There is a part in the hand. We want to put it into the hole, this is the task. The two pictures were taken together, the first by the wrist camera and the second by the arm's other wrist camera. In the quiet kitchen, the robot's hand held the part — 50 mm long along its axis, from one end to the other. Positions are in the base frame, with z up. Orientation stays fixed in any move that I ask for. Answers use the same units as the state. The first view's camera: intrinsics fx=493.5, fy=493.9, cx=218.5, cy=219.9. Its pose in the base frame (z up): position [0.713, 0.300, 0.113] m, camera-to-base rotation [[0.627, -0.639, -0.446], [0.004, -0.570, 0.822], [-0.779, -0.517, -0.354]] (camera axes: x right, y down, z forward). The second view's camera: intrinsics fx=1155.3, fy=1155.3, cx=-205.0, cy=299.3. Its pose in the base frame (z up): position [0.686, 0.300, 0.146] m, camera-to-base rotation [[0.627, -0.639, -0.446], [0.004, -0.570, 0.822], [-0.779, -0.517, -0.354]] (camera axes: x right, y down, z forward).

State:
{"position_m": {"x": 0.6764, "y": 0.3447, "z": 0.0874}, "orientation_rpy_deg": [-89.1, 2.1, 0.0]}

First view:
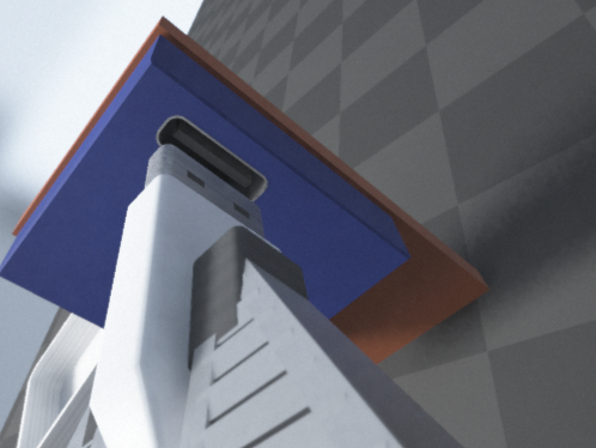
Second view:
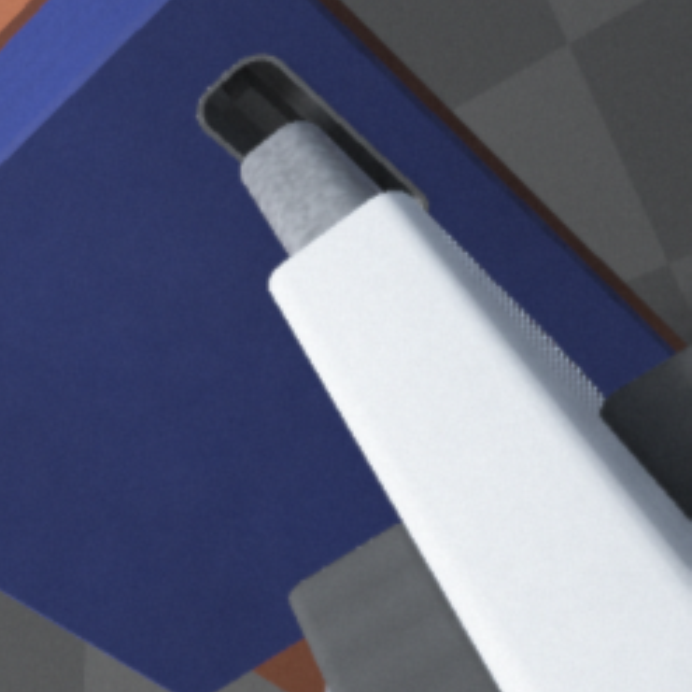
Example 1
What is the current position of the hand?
{"x": 0.6764, "y": 0.3447, "z": 0.0874}
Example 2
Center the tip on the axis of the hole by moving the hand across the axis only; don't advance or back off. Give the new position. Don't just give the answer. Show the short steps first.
Now at {"x": 0.6764, "y": 0.3447, "z": 0.0874}
Move by {"x": 0.0005, "y": 0.0000, "z": -0.0009}
x: 0.6764 + 0.0005 = 0.6769
y: 0.3447 + 0.0000 = 0.3447
z: 0.0874 - 0.0009 = 0.0865
=> {"x": 0.6769, "y": 0.3447, "z": 0.0865}
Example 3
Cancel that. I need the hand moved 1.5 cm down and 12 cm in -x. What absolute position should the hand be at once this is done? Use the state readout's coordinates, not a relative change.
{"x": 0.5564, "y": 0.3447, "z": 0.0724}
